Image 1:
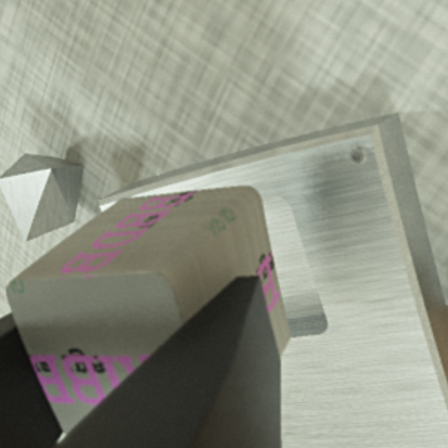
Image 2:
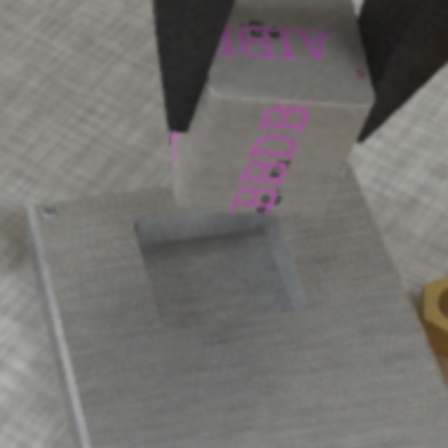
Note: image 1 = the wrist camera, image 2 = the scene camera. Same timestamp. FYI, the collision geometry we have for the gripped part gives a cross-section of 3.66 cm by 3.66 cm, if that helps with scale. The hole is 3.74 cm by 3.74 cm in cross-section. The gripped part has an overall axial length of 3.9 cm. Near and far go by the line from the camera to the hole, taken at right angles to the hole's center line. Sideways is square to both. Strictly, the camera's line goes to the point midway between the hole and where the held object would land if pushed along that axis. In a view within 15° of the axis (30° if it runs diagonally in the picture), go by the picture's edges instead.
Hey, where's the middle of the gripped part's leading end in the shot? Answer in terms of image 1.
[200, 273]
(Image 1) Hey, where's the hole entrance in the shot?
[247, 276]
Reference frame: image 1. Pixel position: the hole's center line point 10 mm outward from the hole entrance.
[229, 293]
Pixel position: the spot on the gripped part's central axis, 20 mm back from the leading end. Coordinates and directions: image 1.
[158, 320]
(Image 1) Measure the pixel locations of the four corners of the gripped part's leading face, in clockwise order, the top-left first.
[111, 199], [259, 183], [294, 345], [155, 348]
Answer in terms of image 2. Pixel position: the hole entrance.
[218, 262]
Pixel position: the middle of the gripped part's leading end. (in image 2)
[243, 156]
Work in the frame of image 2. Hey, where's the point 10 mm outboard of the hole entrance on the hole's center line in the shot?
[222, 237]
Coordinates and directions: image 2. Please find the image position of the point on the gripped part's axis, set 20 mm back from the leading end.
[263, 99]
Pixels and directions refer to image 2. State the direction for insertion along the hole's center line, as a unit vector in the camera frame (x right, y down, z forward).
[0.00, 0.59, 0.81]
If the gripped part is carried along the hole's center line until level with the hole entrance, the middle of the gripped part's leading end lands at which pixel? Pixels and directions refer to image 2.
[232, 224]
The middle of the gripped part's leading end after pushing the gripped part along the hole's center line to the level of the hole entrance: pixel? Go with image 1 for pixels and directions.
[254, 230]
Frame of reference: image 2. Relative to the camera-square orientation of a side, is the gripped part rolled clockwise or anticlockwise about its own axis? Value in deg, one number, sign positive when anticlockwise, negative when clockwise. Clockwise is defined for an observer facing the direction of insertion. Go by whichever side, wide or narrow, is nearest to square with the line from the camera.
21
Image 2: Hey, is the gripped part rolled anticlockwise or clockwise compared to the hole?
Clockwise
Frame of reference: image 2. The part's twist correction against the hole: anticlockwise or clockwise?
The twist correction is anticlockwise.
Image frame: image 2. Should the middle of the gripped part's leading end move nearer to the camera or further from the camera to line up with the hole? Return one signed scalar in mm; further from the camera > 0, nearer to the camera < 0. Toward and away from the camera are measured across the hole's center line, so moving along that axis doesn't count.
-13.2
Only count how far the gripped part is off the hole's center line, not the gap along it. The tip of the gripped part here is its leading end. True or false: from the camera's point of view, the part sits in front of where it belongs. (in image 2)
False
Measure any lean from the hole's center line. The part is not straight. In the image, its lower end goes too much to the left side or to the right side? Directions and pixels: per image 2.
left
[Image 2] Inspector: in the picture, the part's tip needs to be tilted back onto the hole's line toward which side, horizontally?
Right
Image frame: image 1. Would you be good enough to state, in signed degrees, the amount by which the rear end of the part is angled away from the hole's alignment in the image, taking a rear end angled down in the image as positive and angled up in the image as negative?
+5°
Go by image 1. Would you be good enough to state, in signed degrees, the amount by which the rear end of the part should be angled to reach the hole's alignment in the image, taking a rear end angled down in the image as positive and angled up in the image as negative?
-5°
